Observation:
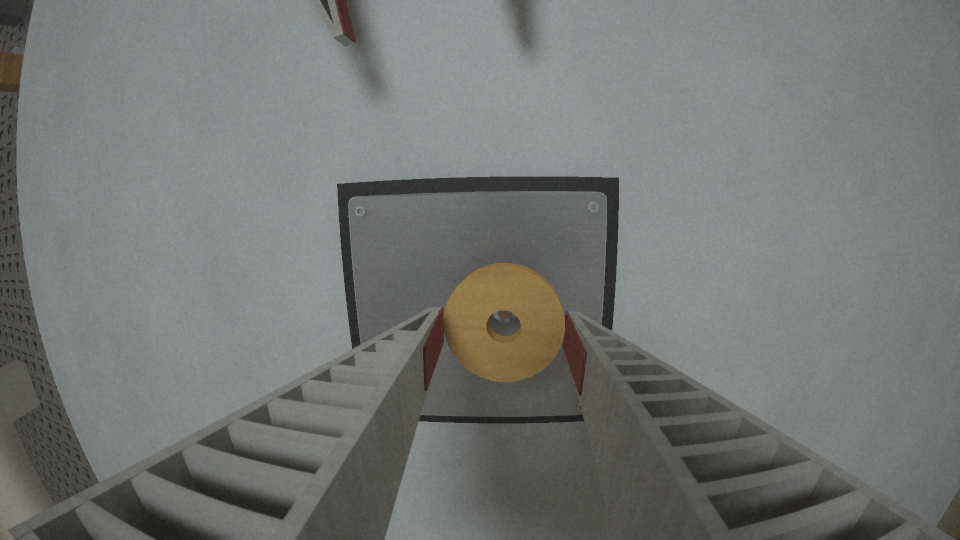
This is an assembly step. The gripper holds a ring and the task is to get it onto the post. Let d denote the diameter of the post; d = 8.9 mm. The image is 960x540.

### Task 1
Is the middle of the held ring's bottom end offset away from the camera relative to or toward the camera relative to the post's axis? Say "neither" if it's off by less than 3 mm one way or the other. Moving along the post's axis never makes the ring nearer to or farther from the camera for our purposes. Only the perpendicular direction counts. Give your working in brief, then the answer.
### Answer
Leading end at (505, 320), post at (505, 311)
Gap along the axis ≈ 7.1 mm
Pushed straight on, it lands at (505, 313)
Its miss has a component of 1.7 px away from the camera
Scale that way ≈ 2.86 px/mm
Offset = 1.7 / 2.86 = 0.6 mm
Answer: neither
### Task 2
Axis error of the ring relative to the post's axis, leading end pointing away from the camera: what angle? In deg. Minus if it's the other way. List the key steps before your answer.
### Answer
If it were straight, the ring would be seen about 20° from end-on
It's seen about 18° from end-on
Its tail end leans 20 - 18 = 2° toward the camera, so its leading end points away from the camera
Answer: 2
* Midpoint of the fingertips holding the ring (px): (504, 327)
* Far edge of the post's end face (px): (505, 318)
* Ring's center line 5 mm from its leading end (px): (504, 325)
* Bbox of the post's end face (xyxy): [497, 304, 513, 318]
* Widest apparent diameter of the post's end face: 16 px
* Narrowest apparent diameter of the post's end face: 15 px
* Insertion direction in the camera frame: [0.05, -0.22, 0.97]
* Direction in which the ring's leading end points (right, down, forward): [0.14, -0.18, 0.97]
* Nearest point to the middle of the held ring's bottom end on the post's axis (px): (505, 318)
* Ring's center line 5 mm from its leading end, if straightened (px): (505, 326)
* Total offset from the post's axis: 0.6 mm
